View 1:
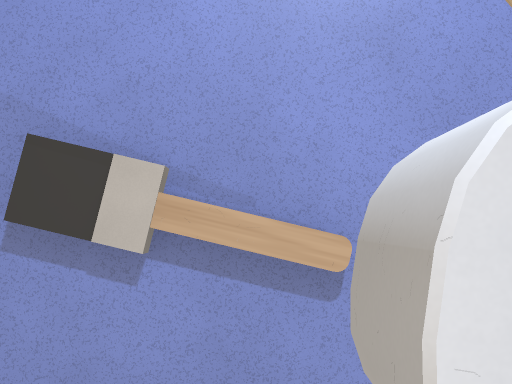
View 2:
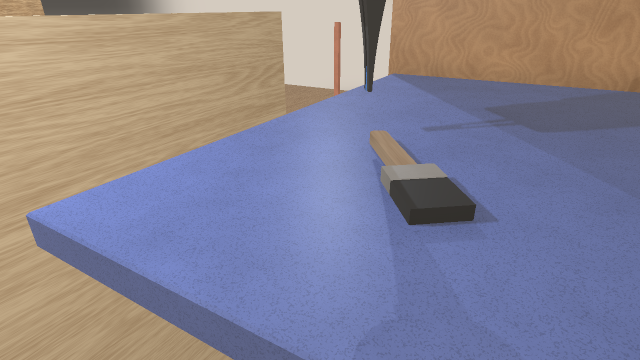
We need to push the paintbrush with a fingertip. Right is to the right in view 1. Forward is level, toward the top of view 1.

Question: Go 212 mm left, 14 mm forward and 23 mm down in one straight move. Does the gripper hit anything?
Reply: No
